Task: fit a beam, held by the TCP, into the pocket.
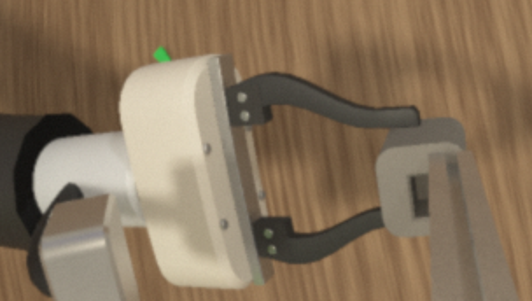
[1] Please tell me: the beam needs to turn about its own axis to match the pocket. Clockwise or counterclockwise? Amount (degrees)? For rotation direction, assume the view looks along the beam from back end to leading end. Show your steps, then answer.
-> Across its leading end, its midline runs from x=429, y=174 to x=472, y=171
Matched to the pocket, that would run from x=429, y=175 to x=472, y=170
So it's rolled about 2° clockwise
Answer: 2 degrees counterclockwise
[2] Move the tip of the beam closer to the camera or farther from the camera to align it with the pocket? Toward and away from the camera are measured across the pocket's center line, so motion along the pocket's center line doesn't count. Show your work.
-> Leading end at x=451, y=172, pocket at x=434, y=196
Gap along the axis ≈ 1.9 mm
Pushed straight in, it lands at x=451, y=171
Its miss has a component of 26.1 px closer to the camera
Scale that way ≈ 2.7 px/mm
Offset = 26.1 / 2.7 = 9.7 mm
Answer: Farther
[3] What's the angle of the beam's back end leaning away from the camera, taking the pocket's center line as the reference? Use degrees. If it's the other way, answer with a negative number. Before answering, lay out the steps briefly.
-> Leading end at x=451, y=172
50 mm back along its center line: x=458, y=222
If it were straight, that would be at x=451, y=230
The difference has a component of 7.9 px closer to the camera
At about 3.43 px/mm, that's 7.9 / 3.43 = 2.3 mm
Its back end leans asin(2.3 / 50) = 3° that way, so its leading end points farther from the camera
Answer: -3
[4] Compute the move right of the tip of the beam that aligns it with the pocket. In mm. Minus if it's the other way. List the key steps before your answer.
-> Leading end at x=451, y=172, pocket at x=434, y=196
Gap along the axis ≈ 1.9 mm
Pushed straight in, it lands at x=451, y=171
Its miss has a component of 15.8 px right
Scale that way ≈ 2.85 px/mm
Offset = 15.8 / 2.85 = 5.5 mm
Answer: -5.5
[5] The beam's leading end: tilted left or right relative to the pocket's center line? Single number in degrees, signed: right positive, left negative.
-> -2
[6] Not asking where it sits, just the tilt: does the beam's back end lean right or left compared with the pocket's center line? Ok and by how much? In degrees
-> 2 degrees right
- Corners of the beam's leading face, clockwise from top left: x=428, y=153, x=471, y=150, x=474, y=191, x=431, y=195
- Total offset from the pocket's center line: 11.2 mm
